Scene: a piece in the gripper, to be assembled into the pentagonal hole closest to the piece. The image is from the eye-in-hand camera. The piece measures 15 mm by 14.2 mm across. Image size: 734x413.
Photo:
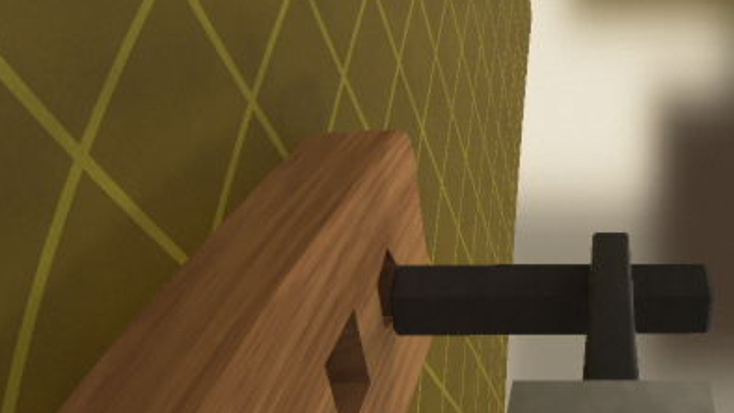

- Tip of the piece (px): [395, 301]
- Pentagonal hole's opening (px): [389, 289]
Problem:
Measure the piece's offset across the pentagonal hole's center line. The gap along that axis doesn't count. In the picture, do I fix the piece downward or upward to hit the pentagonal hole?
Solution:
Fix it upward in the picture.
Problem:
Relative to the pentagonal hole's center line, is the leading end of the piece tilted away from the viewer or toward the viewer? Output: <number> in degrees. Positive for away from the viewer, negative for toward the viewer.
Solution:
-4
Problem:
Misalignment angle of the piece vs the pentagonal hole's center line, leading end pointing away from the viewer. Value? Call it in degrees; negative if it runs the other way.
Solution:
-4
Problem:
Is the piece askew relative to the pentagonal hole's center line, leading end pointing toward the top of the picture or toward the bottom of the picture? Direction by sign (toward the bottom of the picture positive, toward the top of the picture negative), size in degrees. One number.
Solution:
0
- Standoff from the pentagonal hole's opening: 1.5 mm
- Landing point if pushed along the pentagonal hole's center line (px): [389, 301]
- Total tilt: 4°
